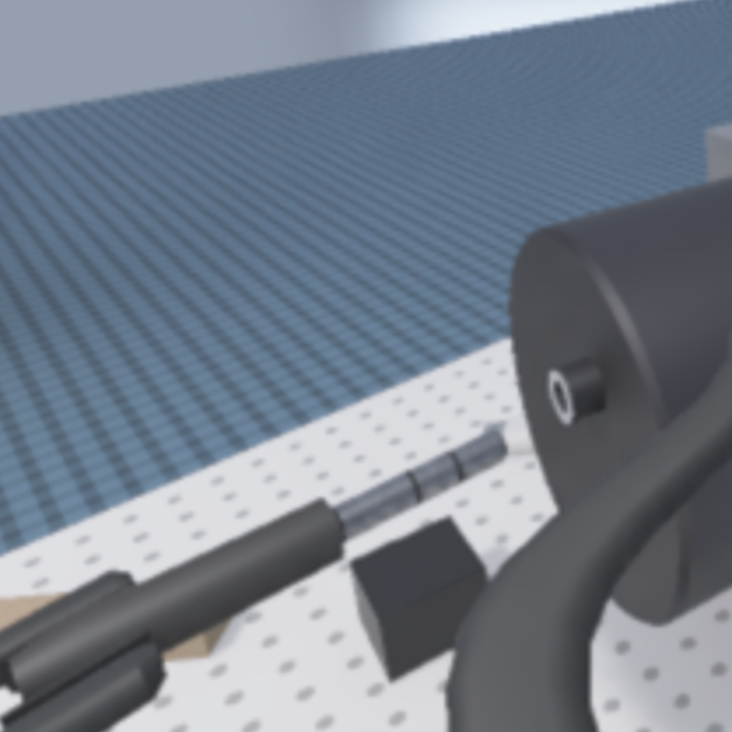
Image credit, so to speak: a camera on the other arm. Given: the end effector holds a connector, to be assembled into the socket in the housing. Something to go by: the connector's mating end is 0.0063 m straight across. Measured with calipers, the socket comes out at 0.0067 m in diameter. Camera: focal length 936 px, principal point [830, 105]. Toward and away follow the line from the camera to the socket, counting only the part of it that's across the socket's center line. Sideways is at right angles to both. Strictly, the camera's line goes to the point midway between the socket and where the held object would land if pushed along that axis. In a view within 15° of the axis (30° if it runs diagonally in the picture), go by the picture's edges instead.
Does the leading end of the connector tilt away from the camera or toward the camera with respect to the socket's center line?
away
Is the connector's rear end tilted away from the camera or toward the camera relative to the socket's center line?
toward
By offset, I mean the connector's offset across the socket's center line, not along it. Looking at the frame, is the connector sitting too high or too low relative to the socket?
Too low
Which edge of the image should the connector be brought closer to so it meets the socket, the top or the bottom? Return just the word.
top
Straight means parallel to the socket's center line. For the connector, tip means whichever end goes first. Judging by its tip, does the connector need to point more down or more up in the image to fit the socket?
down
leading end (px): [501, 443]
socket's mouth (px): [560, 396]
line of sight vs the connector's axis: 69°
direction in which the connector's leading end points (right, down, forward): [0.68, -0.20, 0.71]
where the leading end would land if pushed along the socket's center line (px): [564, 418]
